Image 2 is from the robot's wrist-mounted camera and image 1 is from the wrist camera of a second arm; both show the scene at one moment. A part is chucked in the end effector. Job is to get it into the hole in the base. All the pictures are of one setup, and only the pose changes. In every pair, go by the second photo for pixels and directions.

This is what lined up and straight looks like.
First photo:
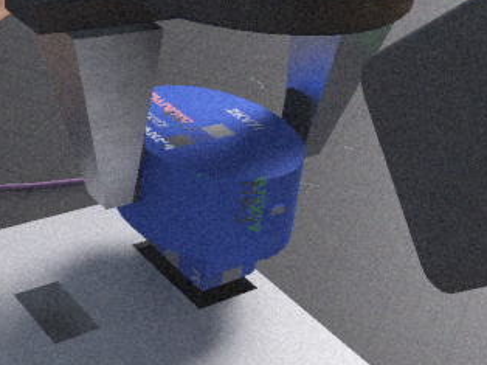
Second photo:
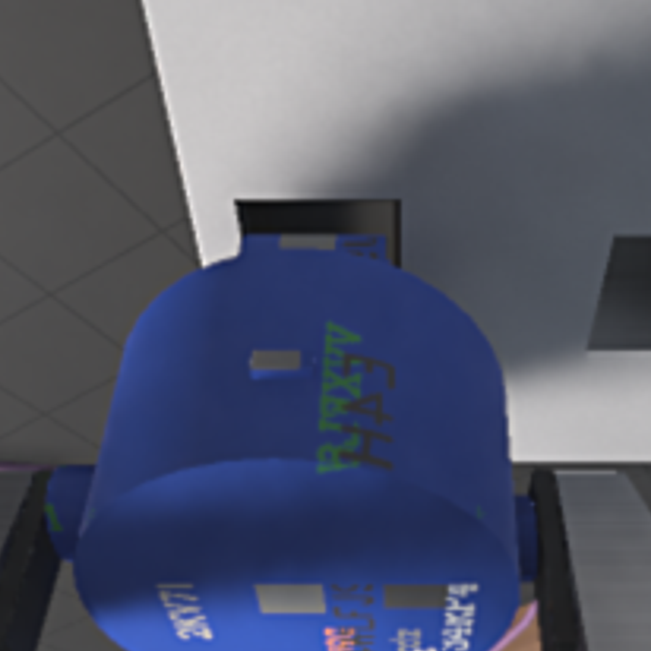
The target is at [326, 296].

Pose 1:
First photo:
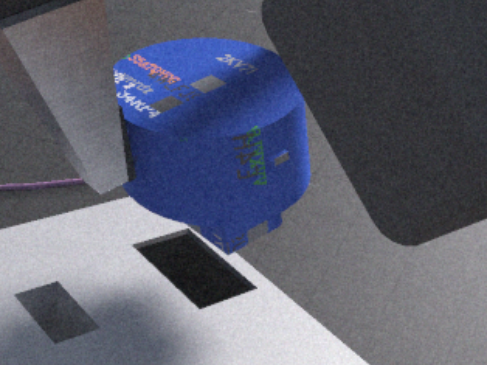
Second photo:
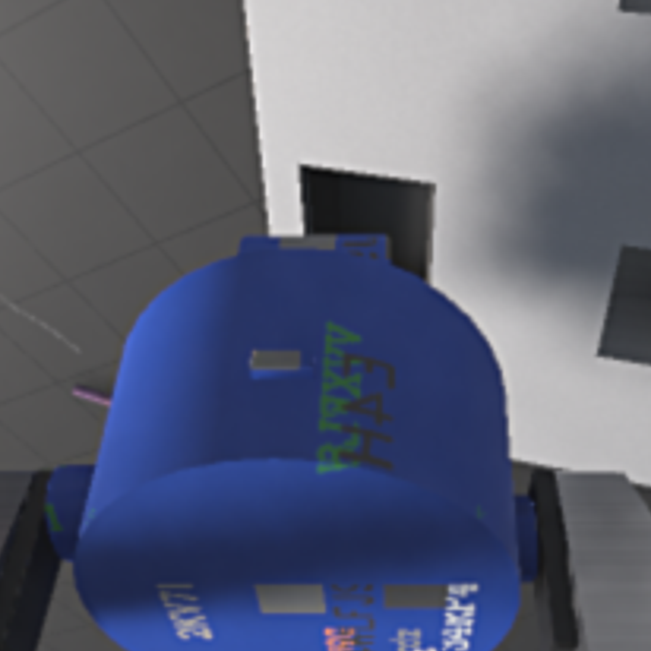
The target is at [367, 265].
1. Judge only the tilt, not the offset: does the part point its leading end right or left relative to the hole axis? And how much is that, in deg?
14 deg left
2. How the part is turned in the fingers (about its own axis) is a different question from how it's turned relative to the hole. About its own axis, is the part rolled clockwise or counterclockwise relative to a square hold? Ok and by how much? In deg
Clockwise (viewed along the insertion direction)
0 deg
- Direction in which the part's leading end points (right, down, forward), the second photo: [0.00, -0.72, 0.69]

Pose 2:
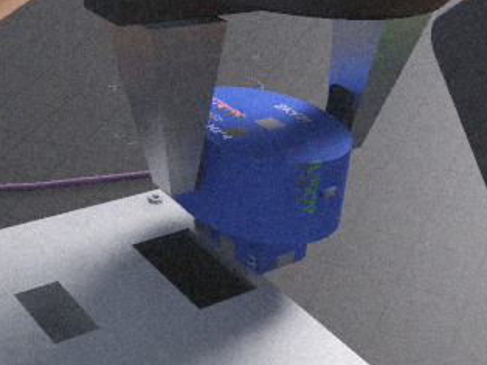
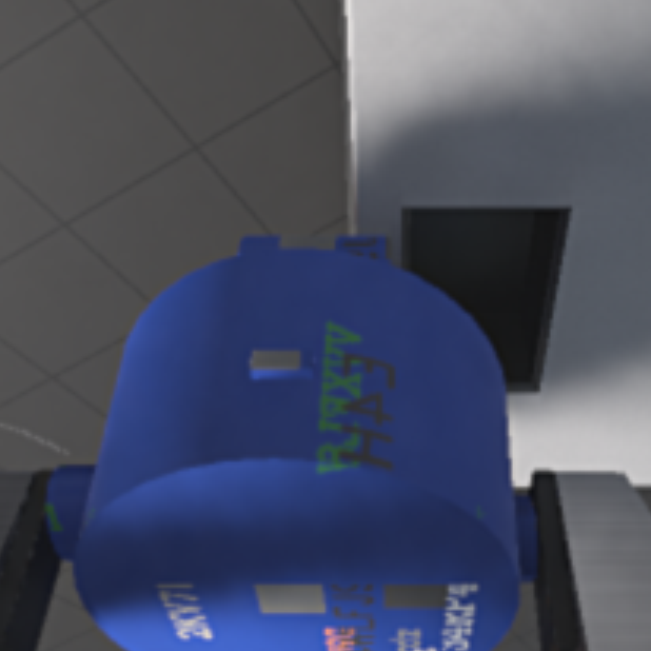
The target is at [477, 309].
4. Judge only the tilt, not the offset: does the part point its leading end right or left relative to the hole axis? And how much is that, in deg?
1 deg right
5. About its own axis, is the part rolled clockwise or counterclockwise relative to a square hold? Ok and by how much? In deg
0 deg
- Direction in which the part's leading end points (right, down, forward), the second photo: [0.00, -0.72, 0.69]

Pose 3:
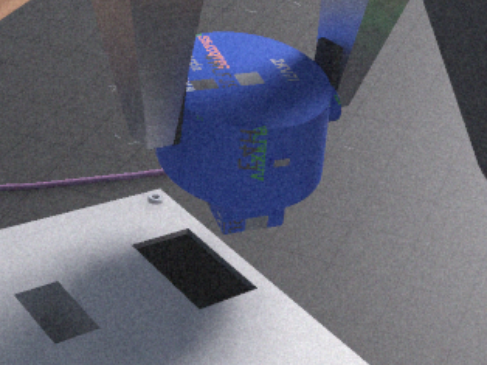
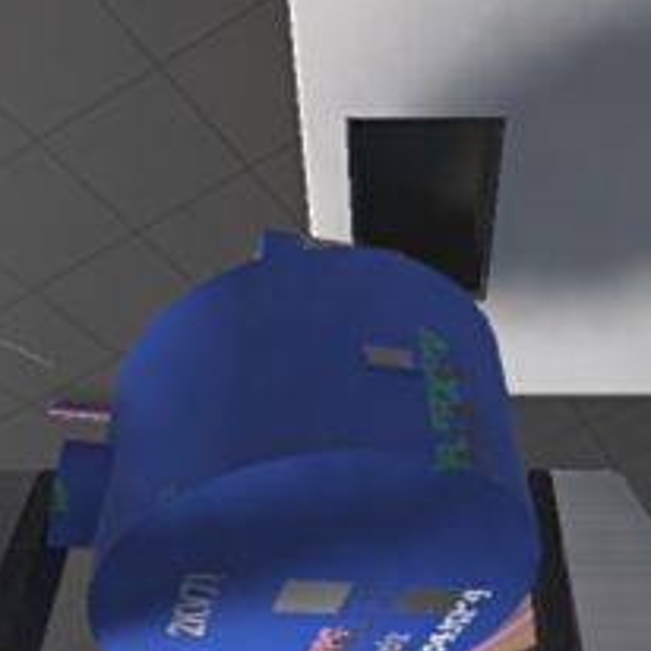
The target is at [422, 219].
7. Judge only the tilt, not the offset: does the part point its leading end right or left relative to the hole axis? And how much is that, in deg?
6 deg left
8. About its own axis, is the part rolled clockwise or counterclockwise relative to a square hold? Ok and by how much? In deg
19 deg clockwise
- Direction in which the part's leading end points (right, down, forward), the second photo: [-0.11, -0.71, 0.70]
